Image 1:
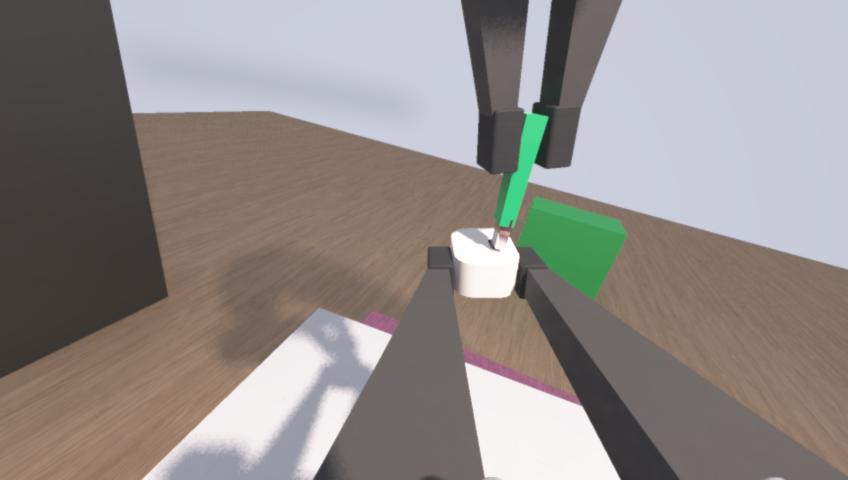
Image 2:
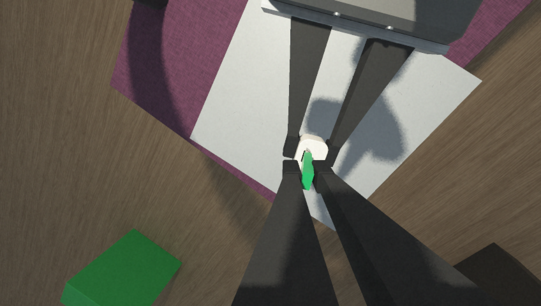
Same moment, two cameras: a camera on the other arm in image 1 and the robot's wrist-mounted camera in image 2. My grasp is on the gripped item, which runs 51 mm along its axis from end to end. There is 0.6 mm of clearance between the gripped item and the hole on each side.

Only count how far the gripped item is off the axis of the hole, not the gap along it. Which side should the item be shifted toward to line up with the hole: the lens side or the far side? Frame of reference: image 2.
the far side

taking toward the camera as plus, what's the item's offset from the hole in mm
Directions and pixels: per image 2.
+3.6 mm

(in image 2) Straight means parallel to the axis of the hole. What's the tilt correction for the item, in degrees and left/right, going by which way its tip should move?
7° left

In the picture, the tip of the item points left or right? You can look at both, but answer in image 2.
right

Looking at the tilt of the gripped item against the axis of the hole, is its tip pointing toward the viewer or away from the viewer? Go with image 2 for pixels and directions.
Away

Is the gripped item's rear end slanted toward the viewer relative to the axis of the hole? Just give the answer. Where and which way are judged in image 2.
Yes

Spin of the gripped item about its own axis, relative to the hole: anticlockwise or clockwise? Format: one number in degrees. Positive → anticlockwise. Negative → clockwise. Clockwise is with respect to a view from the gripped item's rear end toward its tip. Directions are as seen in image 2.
2
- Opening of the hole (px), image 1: [495, 244]
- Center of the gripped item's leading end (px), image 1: [497, 245]
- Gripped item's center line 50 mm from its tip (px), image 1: [530, 117]
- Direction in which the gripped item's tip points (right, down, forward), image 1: [-0.14, 0.89, 0.42]
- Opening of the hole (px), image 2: [305, 156]
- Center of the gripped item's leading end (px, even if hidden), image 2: [306, 152]
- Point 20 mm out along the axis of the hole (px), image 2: [308, 166]
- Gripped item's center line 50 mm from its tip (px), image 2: [306, 180]
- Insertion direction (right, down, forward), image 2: [0.04, -0.38, 0.92]
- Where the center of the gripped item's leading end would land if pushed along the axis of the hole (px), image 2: [306, 152]
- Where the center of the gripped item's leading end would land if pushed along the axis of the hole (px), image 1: [496, 248]

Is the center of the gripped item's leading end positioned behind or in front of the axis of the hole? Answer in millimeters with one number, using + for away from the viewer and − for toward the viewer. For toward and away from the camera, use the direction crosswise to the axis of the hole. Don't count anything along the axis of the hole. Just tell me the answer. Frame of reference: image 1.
-4.3

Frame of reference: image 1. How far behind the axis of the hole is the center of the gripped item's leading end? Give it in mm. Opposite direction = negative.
-4.3
